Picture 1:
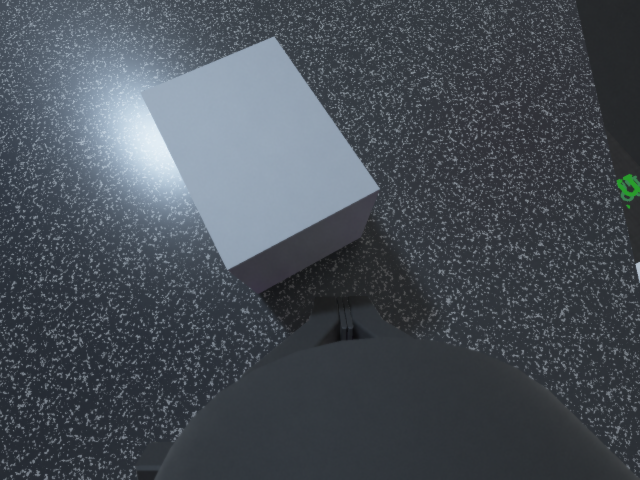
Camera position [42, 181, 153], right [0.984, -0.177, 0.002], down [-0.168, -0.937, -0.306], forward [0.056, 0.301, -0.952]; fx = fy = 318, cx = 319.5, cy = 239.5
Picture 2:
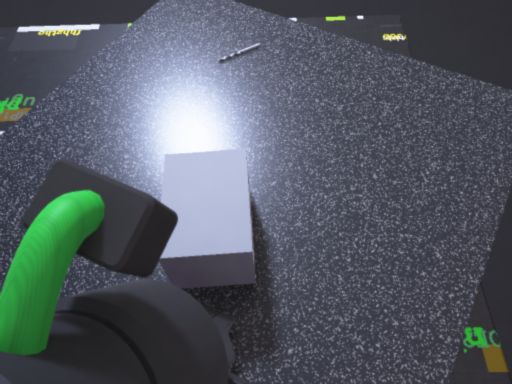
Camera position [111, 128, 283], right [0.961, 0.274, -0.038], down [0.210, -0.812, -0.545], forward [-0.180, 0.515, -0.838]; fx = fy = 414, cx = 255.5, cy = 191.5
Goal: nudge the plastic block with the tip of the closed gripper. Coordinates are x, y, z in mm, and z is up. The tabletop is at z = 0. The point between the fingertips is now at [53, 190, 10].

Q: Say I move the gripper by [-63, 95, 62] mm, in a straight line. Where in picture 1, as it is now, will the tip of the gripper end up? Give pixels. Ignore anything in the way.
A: [112, 47]

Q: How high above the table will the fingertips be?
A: 71 mm

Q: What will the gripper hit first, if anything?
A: The plastic block

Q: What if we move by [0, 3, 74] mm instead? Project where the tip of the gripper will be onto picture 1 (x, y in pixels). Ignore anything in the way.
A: [361, 271]
